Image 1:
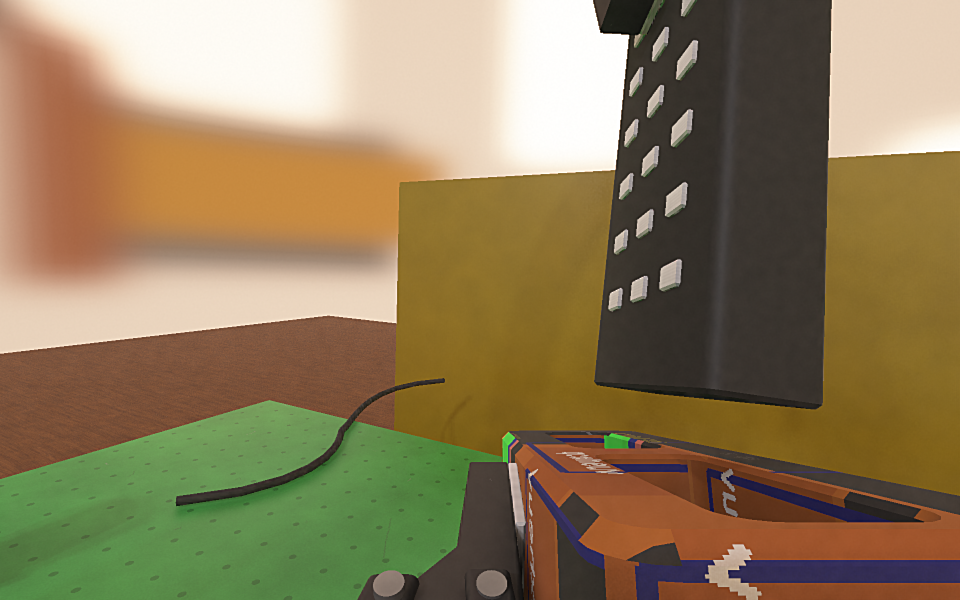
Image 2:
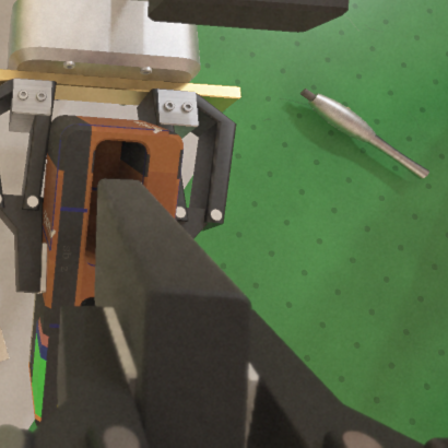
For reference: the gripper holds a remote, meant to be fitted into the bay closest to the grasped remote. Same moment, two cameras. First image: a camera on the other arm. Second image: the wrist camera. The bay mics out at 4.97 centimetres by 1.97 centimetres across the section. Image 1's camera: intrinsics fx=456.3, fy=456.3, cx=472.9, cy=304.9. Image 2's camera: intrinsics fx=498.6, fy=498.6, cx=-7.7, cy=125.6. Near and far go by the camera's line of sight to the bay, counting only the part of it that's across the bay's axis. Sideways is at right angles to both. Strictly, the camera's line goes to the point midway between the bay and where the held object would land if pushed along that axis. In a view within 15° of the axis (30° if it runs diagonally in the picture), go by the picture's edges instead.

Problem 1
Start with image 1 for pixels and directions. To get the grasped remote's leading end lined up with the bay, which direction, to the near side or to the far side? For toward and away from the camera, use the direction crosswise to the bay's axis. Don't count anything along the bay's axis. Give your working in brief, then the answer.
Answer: Image 1: tip at (677, 394), bay at (707, 474)
Image 2: tip at (117, 242), bay at (116, 206)
Let g be the gap along the axis, d the offset away from image 1's camera, and s the offset to the right in image 1
s ≈ -3.2 mm
In image 1 it looks 12.6 mm out along the axis: 0.99 g + 0.14 d = 12.6
In image 2 it looks -8.1 mm across the axis (right is positive): -0.94 d - 0.33 s = -8.1
Solving: g = 11.3 mm, d = 9.7 mm
=> near side
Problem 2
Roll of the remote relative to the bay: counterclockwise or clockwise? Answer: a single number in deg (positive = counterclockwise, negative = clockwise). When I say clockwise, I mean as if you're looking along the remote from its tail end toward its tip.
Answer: +3
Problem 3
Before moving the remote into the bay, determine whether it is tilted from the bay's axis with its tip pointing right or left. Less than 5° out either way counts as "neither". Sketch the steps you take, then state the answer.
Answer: Tip at (677, 394)
50 mm back along its center line: (696, 123)
If it were straight, that would be at (653, 128)
The difference has a component of 43.6 px right
At about 5.91 px/mm, that's 43.6 / 5.91 = 7.4 mm
Its tail end leans asin(7.4 / 50) = 9° that way, so its tip points left
=> left
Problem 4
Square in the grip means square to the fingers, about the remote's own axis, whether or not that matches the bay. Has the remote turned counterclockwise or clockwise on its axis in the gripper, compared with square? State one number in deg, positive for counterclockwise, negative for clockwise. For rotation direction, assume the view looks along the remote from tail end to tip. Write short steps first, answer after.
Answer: Across its tip, its midline runs from (636, 388) to (717, 400)
Square in the fingers, that would run from (636, 388) to (717, 400)
So it's rolled about 0°
=> 0
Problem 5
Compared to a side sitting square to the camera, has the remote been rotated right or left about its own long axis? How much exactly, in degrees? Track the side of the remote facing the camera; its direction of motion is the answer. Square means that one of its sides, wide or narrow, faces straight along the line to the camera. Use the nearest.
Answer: 27° right
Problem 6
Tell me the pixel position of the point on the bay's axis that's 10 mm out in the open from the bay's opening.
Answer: (700, 403)
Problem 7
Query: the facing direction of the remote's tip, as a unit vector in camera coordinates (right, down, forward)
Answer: [-0.14, 0.98, -0.15]
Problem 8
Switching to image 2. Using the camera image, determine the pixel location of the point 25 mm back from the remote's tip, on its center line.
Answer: (126, 265)
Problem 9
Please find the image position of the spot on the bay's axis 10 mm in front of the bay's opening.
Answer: (123, 213)
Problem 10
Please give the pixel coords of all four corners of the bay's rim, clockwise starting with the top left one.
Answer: (96, 139), (149, 143), (135, 270), (84, 267)
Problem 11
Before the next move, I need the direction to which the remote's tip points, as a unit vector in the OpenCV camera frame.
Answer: [0.14, -0.06, 0.99]
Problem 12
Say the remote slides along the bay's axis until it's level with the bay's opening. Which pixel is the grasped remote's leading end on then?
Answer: (110, 231)
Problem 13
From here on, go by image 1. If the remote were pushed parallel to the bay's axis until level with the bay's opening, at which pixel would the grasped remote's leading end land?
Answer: (683, 465)
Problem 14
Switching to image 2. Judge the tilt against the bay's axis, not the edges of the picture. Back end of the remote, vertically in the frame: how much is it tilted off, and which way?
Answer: 3°, up
